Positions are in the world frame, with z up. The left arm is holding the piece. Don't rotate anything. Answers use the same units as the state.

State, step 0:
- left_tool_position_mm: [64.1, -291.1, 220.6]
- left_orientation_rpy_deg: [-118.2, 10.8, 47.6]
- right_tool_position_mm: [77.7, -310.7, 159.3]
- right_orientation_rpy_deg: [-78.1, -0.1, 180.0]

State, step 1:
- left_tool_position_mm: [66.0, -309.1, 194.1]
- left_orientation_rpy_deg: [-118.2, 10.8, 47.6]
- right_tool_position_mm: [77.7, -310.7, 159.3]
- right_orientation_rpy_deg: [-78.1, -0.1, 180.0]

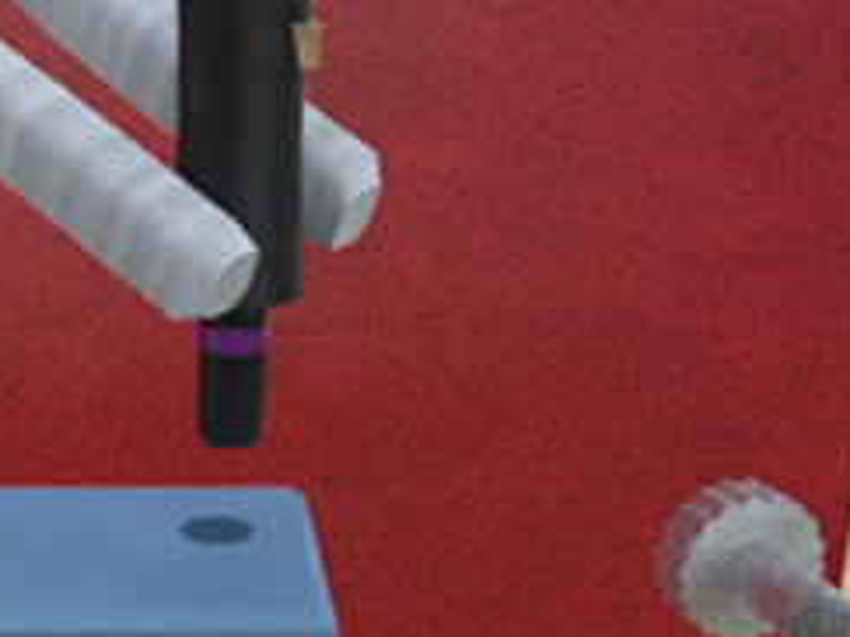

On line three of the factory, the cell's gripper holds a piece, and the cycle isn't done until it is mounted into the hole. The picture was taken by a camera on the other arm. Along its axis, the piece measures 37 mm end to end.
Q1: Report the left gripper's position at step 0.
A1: [64.1, -291.1, 220.6]
